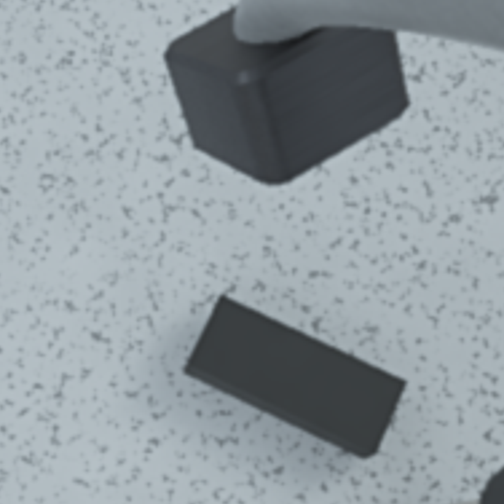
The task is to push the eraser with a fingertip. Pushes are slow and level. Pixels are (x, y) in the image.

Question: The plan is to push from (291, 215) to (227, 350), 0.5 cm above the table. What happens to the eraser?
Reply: It slides, and turns counterclockwise by about 45° (seen from above).
